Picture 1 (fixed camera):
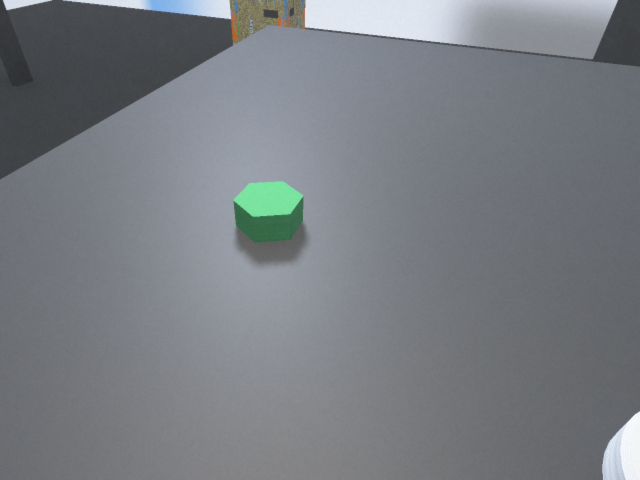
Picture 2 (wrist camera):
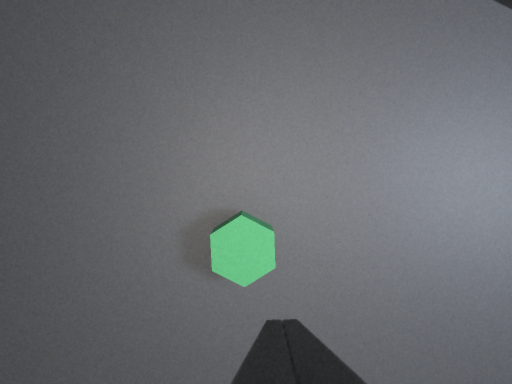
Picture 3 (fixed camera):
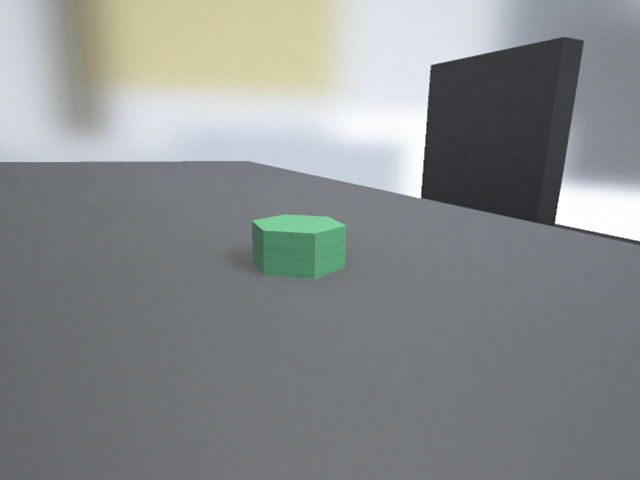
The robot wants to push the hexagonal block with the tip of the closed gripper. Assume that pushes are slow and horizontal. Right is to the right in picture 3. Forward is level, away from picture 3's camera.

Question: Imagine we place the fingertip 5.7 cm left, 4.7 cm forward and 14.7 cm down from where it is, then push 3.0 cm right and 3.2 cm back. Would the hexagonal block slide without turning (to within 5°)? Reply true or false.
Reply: true
